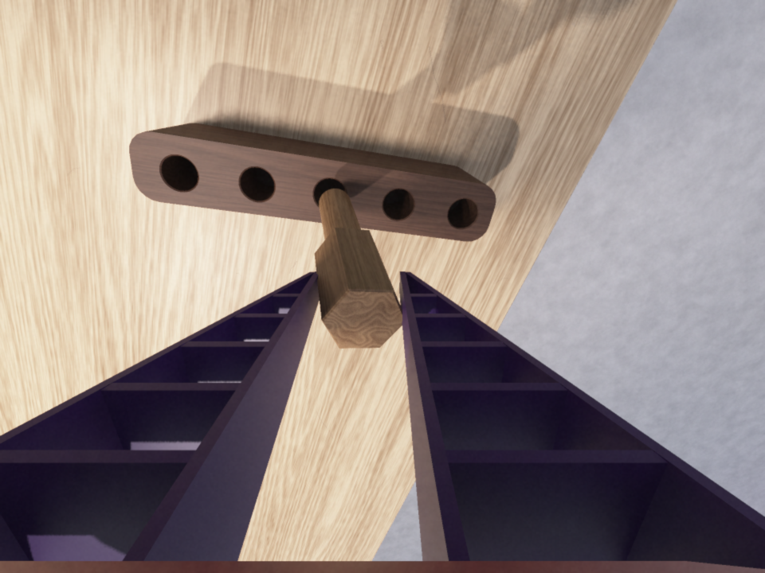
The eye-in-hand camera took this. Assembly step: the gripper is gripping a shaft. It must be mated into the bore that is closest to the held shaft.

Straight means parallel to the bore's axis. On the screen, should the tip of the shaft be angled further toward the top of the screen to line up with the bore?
No
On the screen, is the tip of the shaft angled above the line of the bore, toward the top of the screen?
Yes
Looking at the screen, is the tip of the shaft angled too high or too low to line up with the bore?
Too high
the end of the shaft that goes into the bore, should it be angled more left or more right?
right
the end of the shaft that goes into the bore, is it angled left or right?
left
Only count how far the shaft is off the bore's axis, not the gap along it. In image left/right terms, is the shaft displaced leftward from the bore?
No
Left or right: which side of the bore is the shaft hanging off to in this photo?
right
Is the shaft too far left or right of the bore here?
right
